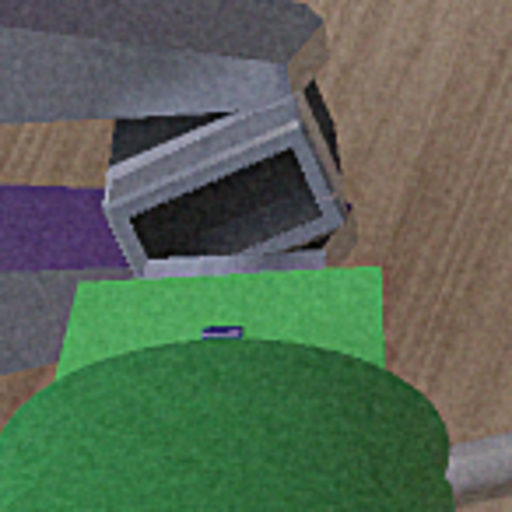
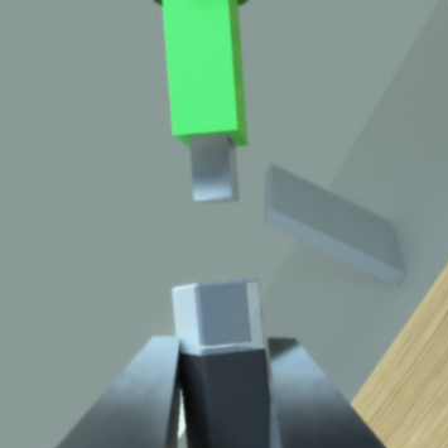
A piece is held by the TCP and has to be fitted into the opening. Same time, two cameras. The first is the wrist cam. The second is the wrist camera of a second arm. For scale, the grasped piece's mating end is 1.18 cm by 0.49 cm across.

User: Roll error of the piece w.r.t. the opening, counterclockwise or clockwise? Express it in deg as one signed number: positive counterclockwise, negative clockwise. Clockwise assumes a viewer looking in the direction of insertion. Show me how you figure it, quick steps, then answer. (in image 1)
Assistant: Across its leading end, its midline runs from (154, 292) to (323, 283)
Matched to the opening, that would run from (161, 319) to (316, 256)
So it's rolled about 20° clockwise
Answer: -20
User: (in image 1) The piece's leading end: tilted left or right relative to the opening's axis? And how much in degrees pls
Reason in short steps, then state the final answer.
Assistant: Leading end at (238, 287)
30 mm back along its center line: (219, 476)
If it were straight, that would be at (241, 463)
The difference has a component of 22.7 px left
At about 17.71 px/mm, that's 22.7 / 17.71 = 1.3 mm
Its back end leans asin(1.3 / 30) = 2° that way, so its leading end points right
Answer: right, 2 degrees
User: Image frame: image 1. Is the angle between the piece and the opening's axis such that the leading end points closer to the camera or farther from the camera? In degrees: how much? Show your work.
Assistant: If it were straight, the piece would be seen about 19° from end-on
It's seen about 21° from end-on
Its back end leans 21 - 19 = 2° farther from the camera, so its leading end points closer to the camera
Answer: closer, 2 degrees
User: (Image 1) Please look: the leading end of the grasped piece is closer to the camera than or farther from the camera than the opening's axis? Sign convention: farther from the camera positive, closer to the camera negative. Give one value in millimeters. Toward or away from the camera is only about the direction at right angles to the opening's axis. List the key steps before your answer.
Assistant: Image 1: leading end at (238, 287), opening at (225, 217)
Image 2: leading end at (217, 201), opening at (213, 283)
Let g be the gap along the axis, d the offset away from image 1's camera, and s the offset to the right in image 1
s ≈ 0.8 mm
In image 1 it looks 4.7 mm out along the axis: 0.3 g + 0.95 d - 0.01 s = 4.7
In image 2 it looks 10.7 mm out along the axis: 1.0 g - 0.02 s = 10.7
Solving: g = 10.7 mm, d = 1.6 mm
Answer: 1.6
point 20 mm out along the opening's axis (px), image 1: (226, 314)
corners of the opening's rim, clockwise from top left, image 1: (127, 217), (291, 146), (323, 216), (161, 286)
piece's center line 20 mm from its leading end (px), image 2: (206, 47)
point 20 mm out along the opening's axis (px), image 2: (199, 131)
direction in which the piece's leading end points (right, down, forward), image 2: [0.07, 0.99, 0.09]
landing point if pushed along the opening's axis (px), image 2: (225, 282)
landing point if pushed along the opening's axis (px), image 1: (237, 237)
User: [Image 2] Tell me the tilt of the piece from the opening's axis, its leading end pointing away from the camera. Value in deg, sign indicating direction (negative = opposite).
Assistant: 3
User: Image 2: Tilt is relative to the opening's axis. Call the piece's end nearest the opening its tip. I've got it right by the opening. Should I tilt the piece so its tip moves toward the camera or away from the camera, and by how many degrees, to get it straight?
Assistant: Tip toward the camera, 3°
